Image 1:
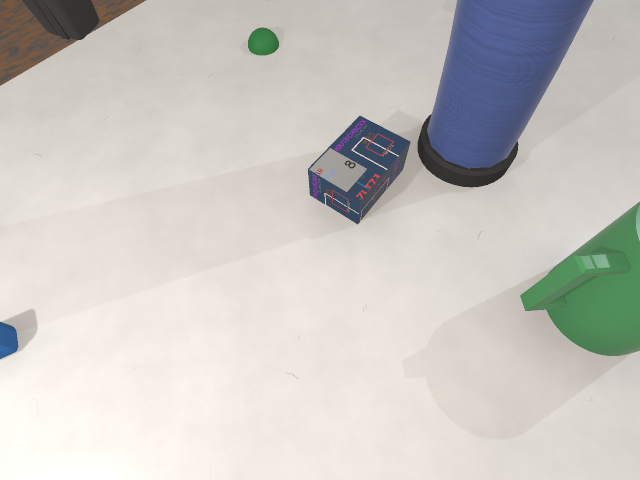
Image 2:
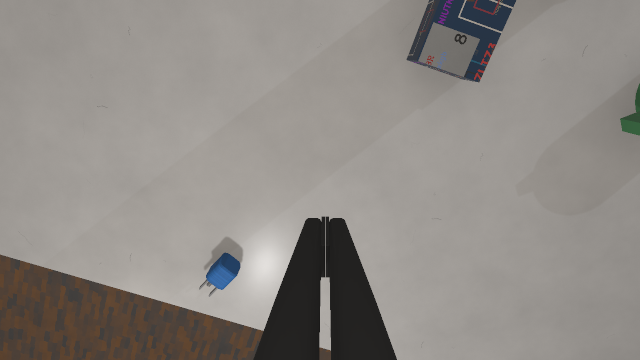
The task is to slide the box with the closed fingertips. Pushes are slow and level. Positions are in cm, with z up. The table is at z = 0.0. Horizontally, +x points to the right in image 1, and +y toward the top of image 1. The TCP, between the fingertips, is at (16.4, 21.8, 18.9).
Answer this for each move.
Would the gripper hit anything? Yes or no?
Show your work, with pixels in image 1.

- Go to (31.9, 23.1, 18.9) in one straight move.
Path of the gripper's tip: (76, 29) to (434, 4)
Height above the table: 18.9 cm to 18.9 cm
Nothing is in the way.
Answer: No
